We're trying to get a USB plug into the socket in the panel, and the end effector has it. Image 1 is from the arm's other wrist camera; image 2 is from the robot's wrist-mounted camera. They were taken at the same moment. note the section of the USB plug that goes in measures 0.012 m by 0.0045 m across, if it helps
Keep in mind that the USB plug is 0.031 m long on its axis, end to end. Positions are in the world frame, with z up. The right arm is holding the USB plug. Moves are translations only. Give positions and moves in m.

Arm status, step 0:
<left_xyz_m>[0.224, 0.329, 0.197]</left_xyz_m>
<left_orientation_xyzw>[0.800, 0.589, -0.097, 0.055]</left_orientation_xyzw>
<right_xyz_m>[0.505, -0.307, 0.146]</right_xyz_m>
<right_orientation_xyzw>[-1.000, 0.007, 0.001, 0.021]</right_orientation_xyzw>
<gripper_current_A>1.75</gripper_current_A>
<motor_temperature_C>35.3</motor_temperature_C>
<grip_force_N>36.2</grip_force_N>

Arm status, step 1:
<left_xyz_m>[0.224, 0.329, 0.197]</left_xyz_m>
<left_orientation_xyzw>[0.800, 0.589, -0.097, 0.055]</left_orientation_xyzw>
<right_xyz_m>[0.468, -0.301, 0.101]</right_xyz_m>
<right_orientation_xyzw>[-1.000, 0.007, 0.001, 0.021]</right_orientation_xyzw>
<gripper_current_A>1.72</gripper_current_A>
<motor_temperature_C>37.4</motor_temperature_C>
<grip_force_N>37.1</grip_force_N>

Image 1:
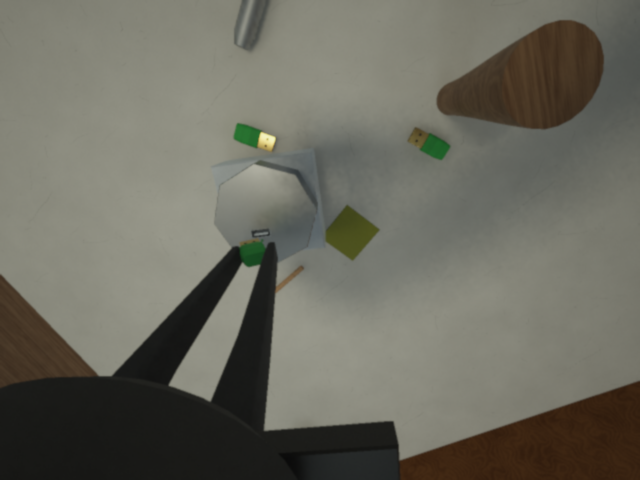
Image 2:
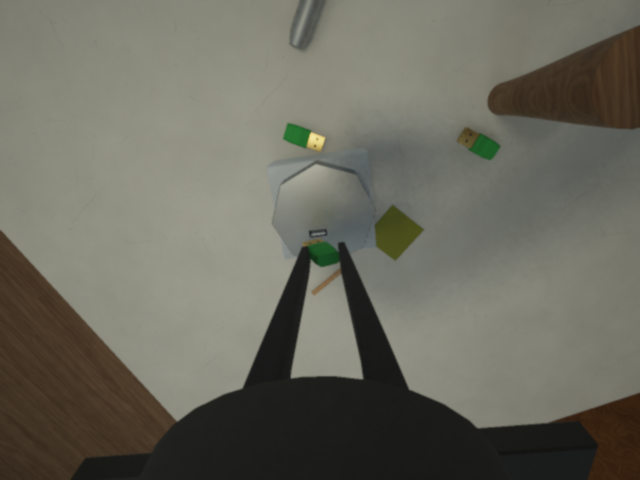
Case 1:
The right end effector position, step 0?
[0.505, -0.307, 0.146]
